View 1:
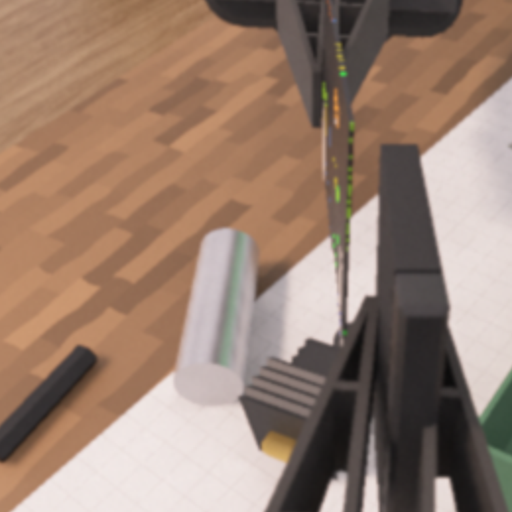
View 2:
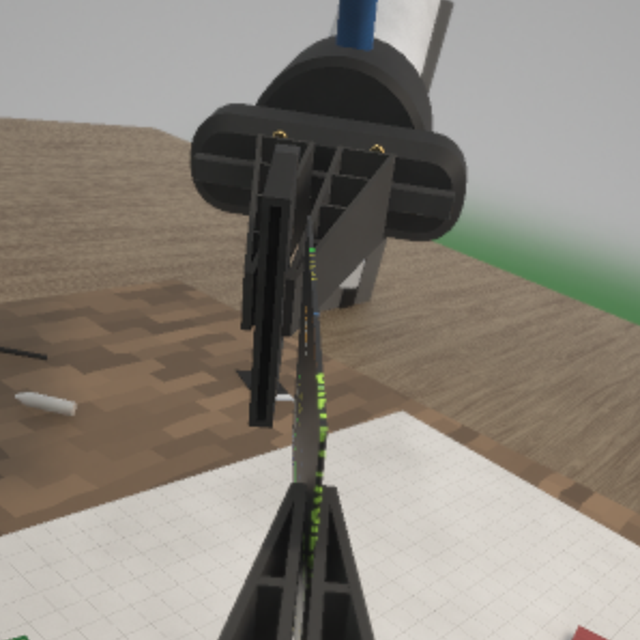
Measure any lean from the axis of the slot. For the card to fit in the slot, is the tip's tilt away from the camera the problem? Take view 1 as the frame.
Yes
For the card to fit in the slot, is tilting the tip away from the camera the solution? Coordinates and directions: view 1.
No
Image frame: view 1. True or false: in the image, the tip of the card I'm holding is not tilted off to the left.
True
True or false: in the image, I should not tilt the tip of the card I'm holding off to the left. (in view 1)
False
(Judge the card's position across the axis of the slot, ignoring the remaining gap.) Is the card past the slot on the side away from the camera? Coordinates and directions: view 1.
No
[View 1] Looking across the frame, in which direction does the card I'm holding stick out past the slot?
To the left.
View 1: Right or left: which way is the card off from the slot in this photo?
It's off to the left.
